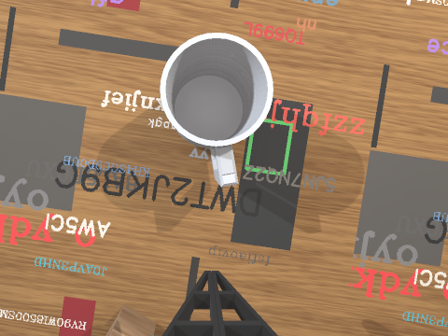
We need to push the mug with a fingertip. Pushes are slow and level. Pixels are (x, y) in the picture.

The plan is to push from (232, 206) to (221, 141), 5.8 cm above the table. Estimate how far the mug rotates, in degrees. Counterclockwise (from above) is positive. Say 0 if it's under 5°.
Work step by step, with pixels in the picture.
In the picture, it goes mostly up.
The center of mass is at (212, 111). Projected to the push's height, it's at (214, 106).
The push's line passes through the center of mass.
Pushing up, through the center of mass, slides it with almost no turn.
Answer: 0
